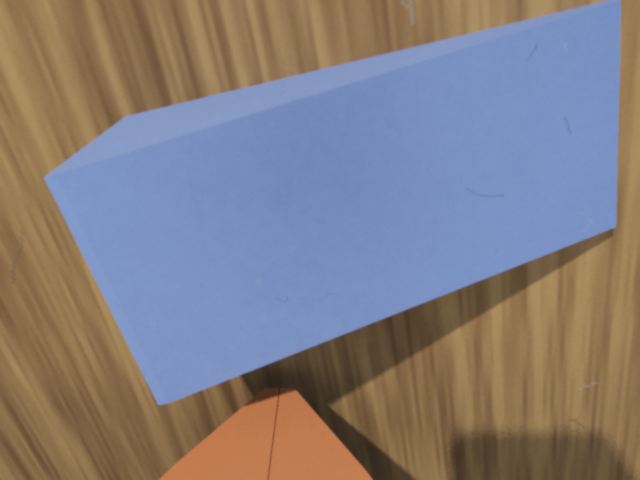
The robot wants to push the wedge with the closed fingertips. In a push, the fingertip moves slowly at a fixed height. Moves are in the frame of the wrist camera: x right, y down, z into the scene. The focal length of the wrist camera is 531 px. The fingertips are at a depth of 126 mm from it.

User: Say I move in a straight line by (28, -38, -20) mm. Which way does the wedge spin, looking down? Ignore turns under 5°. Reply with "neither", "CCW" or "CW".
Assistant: CCW

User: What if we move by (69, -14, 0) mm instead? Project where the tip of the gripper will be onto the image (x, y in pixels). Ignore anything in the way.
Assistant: (572, 349)

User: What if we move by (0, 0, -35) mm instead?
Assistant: (265, 471)

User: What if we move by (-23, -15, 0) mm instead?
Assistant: (185, 344)

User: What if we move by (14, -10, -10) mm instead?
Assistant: (343, 373)
